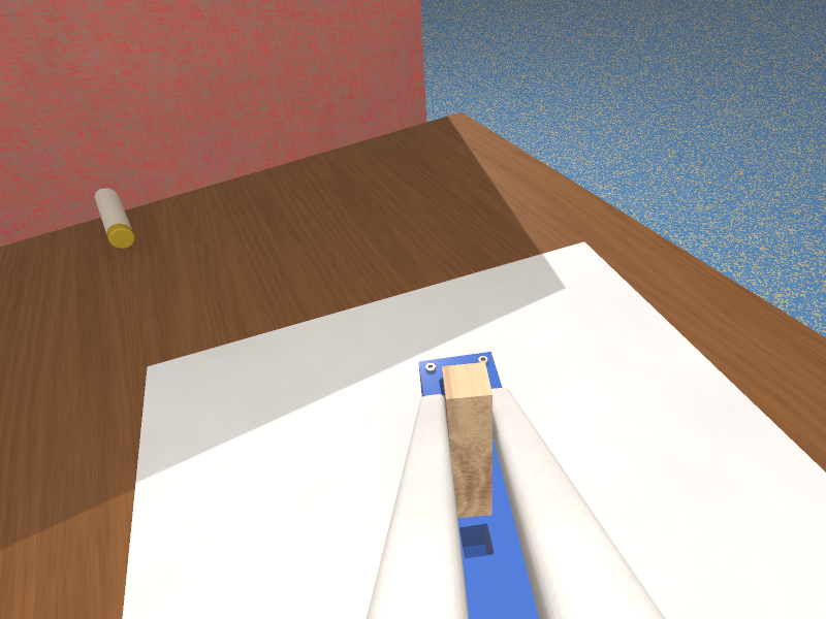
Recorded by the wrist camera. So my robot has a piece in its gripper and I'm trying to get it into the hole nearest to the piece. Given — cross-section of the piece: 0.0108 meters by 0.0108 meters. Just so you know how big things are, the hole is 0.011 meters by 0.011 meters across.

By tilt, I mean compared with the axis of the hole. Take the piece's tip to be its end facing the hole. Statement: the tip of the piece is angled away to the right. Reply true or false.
true
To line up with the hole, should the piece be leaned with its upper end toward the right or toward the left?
Its upper end should be leaned toward the right.
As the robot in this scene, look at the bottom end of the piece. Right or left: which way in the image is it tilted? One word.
right
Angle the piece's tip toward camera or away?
away
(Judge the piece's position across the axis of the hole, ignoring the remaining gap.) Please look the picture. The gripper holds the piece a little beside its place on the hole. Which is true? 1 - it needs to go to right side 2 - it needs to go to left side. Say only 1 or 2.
1
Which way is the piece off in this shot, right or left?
It's off to the left.
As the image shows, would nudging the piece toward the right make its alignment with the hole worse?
No
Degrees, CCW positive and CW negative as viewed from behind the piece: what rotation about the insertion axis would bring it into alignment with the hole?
4.2°
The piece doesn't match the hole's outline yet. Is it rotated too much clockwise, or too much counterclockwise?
It's rotated too much clockwise.
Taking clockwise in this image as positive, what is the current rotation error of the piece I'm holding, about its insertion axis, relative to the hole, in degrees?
+4.2°
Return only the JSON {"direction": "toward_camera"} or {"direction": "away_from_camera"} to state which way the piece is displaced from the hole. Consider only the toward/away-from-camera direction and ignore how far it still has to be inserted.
{"direction": "toward_camera"}
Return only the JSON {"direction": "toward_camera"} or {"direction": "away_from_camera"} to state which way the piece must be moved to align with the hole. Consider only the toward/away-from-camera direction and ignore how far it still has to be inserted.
{"direction": "away_from_camera"}
